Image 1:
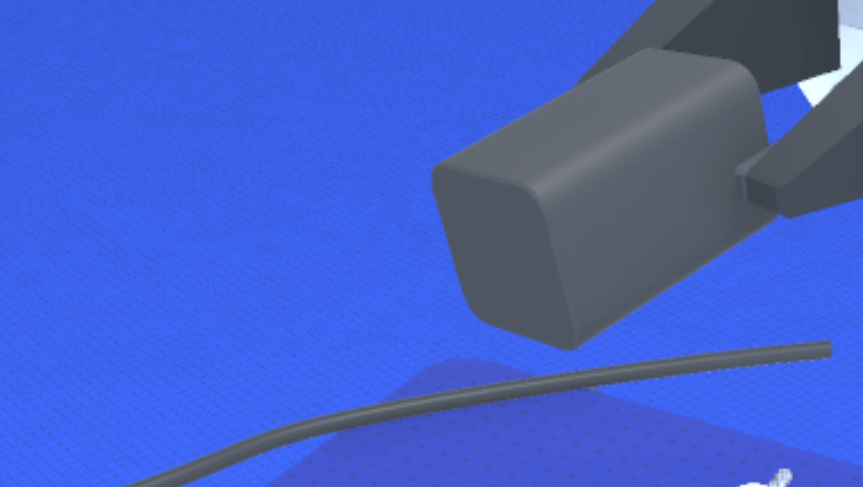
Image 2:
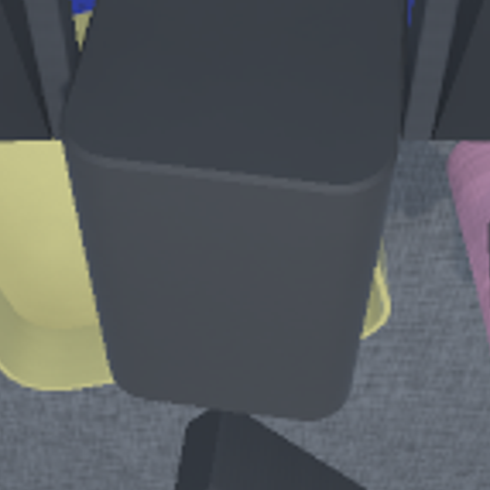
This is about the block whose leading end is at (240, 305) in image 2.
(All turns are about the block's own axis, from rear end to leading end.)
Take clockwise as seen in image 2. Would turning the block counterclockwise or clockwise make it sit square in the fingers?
counterclockwise
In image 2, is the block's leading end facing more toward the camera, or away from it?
away
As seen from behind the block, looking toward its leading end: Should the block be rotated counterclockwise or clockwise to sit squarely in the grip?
counterclockwise
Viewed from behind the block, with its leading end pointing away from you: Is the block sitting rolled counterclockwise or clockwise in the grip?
clockwise
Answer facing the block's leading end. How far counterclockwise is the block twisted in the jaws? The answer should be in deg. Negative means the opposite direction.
+8
